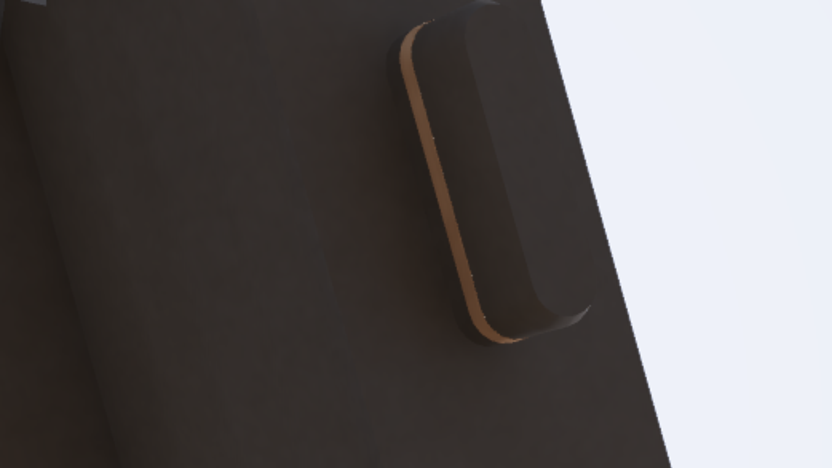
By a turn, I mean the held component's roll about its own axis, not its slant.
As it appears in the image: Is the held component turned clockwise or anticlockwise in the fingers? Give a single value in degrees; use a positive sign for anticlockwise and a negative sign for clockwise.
-31
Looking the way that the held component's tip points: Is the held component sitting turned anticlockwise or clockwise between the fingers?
Anticlockwise
